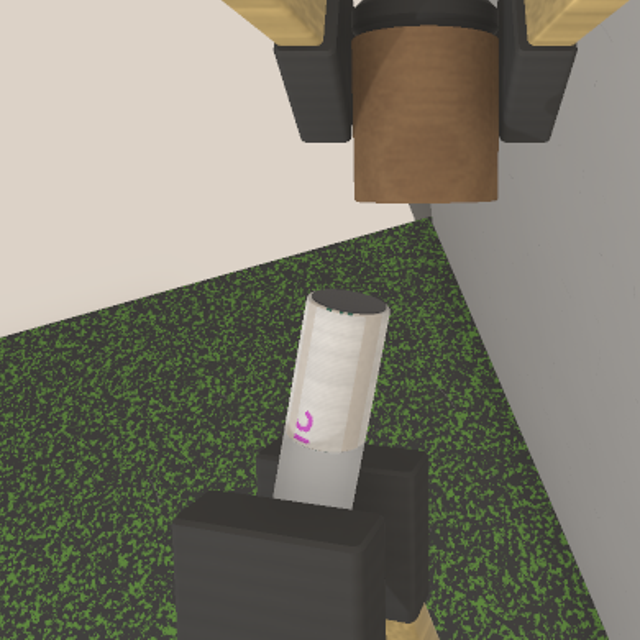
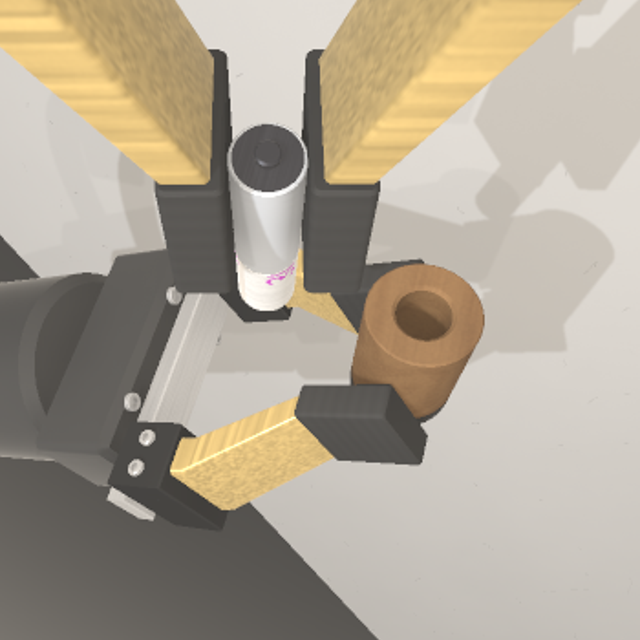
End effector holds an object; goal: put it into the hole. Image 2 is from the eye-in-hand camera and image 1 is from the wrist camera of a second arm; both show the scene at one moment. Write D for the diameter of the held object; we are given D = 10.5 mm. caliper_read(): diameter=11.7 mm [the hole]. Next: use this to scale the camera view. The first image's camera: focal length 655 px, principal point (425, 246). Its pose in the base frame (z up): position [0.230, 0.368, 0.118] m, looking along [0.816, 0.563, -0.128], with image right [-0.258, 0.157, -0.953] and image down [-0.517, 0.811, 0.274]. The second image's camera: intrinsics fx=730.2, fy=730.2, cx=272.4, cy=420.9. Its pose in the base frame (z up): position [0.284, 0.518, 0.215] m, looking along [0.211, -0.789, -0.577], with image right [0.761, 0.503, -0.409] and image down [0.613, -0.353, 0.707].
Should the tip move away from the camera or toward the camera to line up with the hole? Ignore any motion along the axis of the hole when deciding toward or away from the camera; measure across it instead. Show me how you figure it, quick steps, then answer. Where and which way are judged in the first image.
The first image: tip at (349, 300), hole at (426, 200)
The second image: tip at (266, 285), hole at (424, 312)
Let g be the gap along the axis, d the offset away from the first image's camera, and s the offset to the right in the first image
s ≈ -11.2 mm
In the first image it looks 12.4 mm out along the axis: 1.0 g - 0.03 d = 12.4
In the second image it looks -29.3 mm across the axis (right is positive): 1.0 d - 0.05 s = -29.3
Solving: g = 11.5 mm, d = -29.9 mm
=> away

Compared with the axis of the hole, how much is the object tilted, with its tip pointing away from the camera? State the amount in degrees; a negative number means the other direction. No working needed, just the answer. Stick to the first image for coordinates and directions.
-5

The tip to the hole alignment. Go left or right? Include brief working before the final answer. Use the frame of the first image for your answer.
Tip at (349, 300), hole at (426, 200)
Gap along the axis ≈ 11.4 mm
Pushed straight in, it lands at (347, 209)
Its miss has a component of 76.7 px left
Scale that way ≈ 6.82 px/mm
Offset = 76.7 / 6.82 = 11.2 mm
=> right

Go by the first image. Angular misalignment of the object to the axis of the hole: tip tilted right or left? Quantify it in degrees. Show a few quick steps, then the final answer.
Tip at (349, 300)
20 mm back along its center line: (322, 446)
If it were straight, that would be at (352, 453)
The difference has a component of 30.5 px left
At about 7.77 px/mm, that's 30.5 / 7.77 = 3.9 mm
Its tail end leans asin(3.9 / 20) = 11° that way, so its tip points right
=> right, 11°
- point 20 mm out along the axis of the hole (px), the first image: (427, 316)
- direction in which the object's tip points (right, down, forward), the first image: [0.19, -0.97, -0.17]
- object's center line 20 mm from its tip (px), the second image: (267, 238)
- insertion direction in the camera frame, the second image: [0.00, 0.39, 0.92]
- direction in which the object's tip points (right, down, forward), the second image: [-0.01, 0.19, 0.98]
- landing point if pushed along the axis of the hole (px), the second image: (266, 317)
